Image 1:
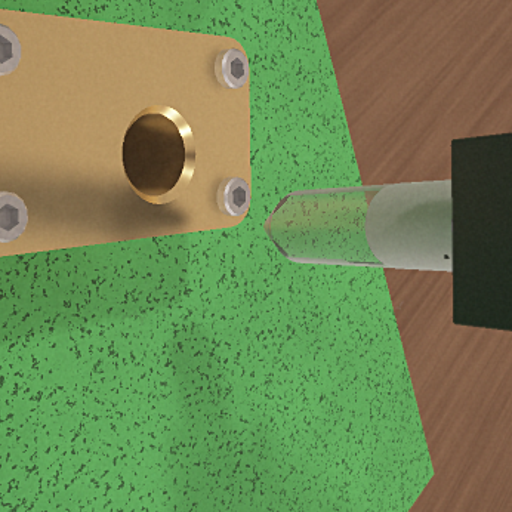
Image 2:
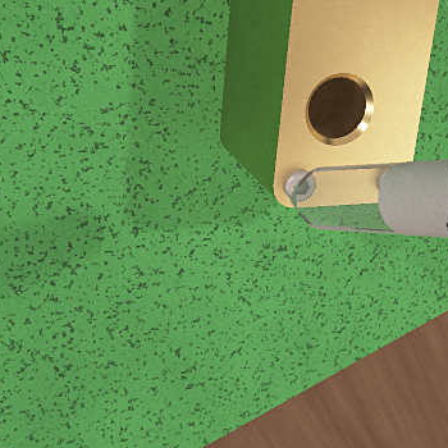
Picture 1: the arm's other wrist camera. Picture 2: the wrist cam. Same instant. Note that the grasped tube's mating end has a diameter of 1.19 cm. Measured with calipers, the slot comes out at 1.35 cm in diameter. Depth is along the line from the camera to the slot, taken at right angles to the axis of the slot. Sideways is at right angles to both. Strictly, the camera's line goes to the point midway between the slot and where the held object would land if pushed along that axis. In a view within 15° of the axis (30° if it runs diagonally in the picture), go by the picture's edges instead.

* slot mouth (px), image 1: (160, 154)
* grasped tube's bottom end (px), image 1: (271, 226)
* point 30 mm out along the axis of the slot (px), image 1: (309, 159)
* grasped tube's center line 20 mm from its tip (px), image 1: (334, 226)
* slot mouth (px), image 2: (340, 109)
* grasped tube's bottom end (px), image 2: (296, 198)
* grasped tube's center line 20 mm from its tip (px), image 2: (351, 198)
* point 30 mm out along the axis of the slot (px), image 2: (412, 157)
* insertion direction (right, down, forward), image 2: [-0.52, -0.37, 0.77]
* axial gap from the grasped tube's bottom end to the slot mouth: 10 mm
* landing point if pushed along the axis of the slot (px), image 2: (277, 180)
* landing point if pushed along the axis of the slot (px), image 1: (226, 223)
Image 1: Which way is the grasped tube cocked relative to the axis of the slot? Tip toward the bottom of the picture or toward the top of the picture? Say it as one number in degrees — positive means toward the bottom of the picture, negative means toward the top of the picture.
3
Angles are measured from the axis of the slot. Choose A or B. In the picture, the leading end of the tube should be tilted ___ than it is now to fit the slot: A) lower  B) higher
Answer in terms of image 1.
B
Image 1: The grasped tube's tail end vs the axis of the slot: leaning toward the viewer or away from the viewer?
toward
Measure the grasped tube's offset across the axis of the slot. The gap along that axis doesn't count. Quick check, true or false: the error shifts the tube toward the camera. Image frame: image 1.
False
